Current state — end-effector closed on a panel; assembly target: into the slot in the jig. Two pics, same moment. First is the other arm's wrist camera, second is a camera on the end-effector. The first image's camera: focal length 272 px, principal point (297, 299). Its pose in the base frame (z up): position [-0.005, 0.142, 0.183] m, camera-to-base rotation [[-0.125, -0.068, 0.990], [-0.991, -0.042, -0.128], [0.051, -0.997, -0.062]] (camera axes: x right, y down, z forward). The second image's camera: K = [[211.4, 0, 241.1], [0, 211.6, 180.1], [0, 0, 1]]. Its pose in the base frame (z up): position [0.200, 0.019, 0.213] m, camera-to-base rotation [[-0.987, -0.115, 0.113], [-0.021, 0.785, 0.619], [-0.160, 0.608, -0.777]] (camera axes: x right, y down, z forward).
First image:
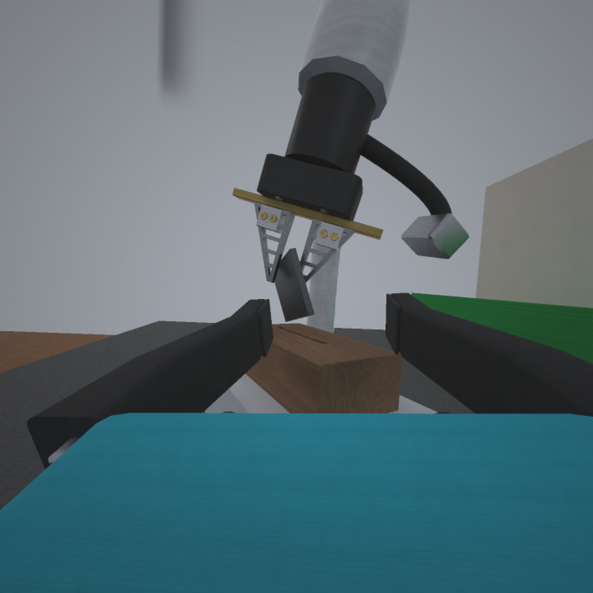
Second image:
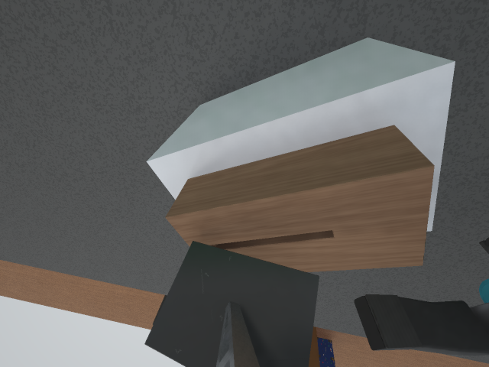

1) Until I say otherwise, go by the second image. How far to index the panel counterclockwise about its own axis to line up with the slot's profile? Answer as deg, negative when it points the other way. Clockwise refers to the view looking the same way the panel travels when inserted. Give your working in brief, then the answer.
Across its leading end, its midline runs from (194, 242) to (319, 277)
Matched to the slot, that would run from (200, 247) to (318, 271)
So it's rolled about 14° clockwise
So: 14
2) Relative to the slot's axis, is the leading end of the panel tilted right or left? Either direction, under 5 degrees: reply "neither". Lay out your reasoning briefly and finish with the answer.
Leading end at (249, 257)
10 mm back along its center line: (243, 278)
If it were straight, that would be at (246, 277)
The difference has a component of 3.6 px left
At about 2.17 px/mm, that's 3.6 / 2.17 = 1.7 mm
Its back end leans asin(1.7 / 10) = 10° that way, so its leading end points right
So: Right
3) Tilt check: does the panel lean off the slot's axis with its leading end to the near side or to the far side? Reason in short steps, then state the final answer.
If it were straight, the panel would be seen about 58° from end-on
It's seen about 76° from end-on
Its back end leans 76 - 58 = 18° to the far side, so its leading end points to the near side
So: Near side
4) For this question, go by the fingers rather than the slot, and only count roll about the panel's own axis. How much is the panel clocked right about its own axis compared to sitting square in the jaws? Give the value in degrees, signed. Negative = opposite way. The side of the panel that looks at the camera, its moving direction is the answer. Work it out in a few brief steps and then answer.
Across its leading end, its midline runs from (194, 242) to (319, 277)
Square in the fingers, that would run from (188, 231) to (308, 282)
So it's rolled about 29° left
So: -29
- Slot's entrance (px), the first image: (299, 333)
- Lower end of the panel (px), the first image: (298, 318)
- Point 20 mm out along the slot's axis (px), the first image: (300, 307)
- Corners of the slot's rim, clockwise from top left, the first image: (276, 326), (281, 326), (328, 343), (322, 343)
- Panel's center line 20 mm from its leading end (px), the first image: (291, 294)
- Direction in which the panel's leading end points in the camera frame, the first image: [0.27, 0.96, -0.06]
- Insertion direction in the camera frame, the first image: [-0.05, 1.00, 0.06]
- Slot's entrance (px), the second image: (266, 241)
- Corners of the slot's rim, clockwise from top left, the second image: (210, 245), (332, 230), (334, 237), (214, 250)
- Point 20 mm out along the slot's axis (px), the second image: (263, 278)
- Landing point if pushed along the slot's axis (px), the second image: (252, 240)
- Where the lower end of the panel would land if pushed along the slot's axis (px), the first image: (297, 332)
